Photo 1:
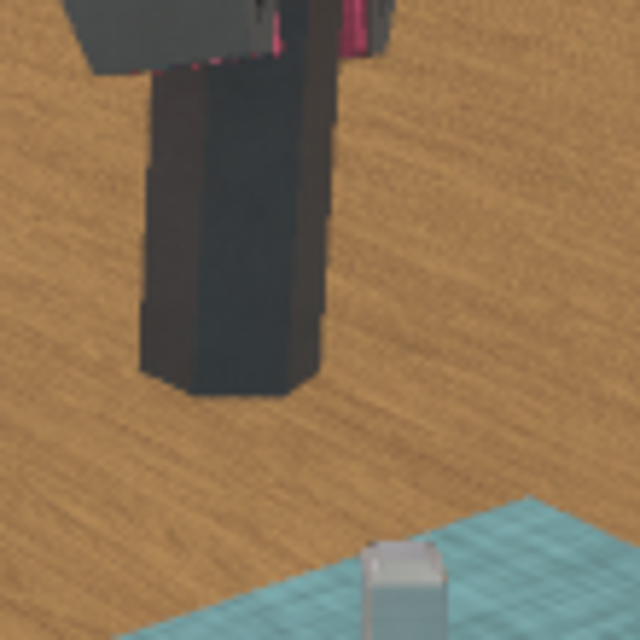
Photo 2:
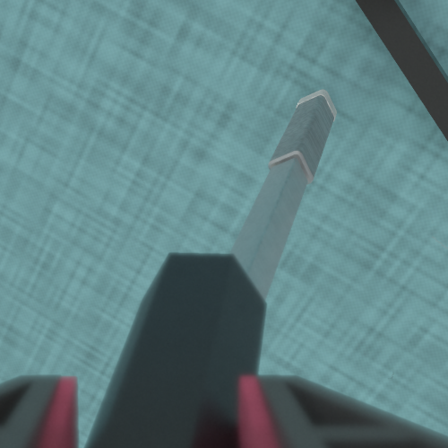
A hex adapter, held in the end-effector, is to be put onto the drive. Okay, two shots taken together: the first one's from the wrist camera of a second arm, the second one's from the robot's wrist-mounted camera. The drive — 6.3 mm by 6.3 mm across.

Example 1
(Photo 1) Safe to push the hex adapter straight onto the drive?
No. Tilt the hex adapter's back end 4° left and 5° toward the camera, pivoting on its leading end. Twist it 4° clockwise, as seen from its back end. Move the hex adapter 0.0139 m right and 0.0082 m toward the camera. Then push it straight on.
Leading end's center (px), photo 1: (229, 374)
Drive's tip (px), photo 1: (404, 551)
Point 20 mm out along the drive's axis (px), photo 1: (404, 322)
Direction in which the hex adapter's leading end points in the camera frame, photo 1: [0.00, 0.96, 0.29]
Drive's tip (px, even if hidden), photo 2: (212, 357)
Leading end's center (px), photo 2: (204, 300)
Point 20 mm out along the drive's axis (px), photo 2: (174, 446)
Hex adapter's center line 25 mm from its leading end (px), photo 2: (168, 436)
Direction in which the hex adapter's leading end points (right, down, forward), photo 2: [0.18, -0.43, 0.88]
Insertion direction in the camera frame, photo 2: [0.28, -0.40, 0.87]
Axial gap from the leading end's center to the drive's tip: 0.0122 m
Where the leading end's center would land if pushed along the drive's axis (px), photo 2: (225, 256)
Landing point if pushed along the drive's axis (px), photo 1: (231, 507)
